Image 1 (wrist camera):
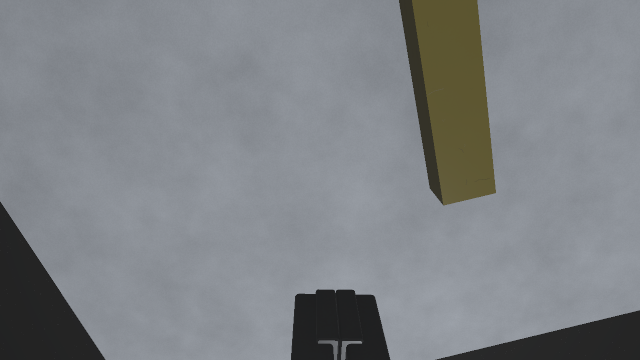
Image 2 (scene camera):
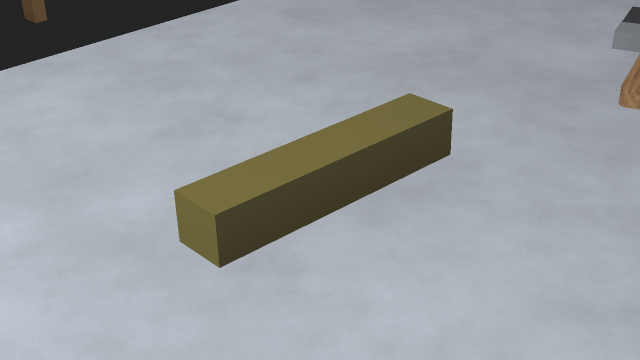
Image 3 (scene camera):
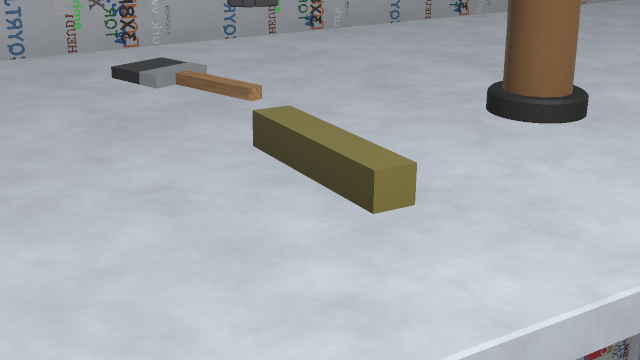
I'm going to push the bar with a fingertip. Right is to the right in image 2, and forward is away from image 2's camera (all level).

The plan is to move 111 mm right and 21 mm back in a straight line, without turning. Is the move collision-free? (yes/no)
yes
